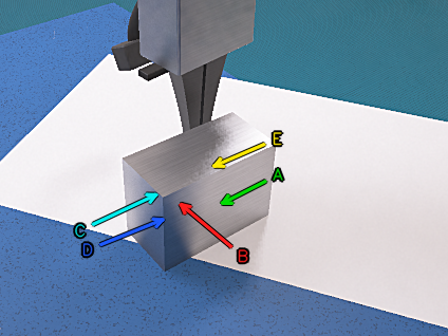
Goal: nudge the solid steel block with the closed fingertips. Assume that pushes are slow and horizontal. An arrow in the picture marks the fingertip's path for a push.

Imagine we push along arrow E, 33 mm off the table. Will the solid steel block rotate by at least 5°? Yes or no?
Yes
